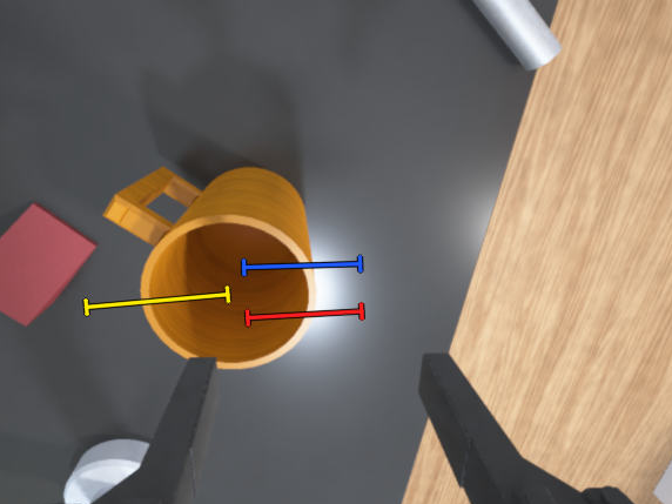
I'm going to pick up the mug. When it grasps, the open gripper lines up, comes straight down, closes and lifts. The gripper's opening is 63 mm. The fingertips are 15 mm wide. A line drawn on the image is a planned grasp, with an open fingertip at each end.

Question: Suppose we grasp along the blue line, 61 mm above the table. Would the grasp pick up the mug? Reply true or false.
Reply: true
